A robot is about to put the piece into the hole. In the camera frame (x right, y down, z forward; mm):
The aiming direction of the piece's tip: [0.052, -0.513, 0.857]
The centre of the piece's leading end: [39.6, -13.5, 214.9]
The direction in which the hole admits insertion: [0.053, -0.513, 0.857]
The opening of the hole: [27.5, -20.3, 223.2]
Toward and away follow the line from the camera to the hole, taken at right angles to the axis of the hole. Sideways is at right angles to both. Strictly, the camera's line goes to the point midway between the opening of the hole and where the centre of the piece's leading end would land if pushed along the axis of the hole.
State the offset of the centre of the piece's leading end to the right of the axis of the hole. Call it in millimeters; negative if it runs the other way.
+11.9

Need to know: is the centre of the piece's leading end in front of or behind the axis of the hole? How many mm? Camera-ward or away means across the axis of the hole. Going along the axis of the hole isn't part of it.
Behind, 4.4 mm

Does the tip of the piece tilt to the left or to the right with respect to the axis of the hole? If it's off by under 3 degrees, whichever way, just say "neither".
neither
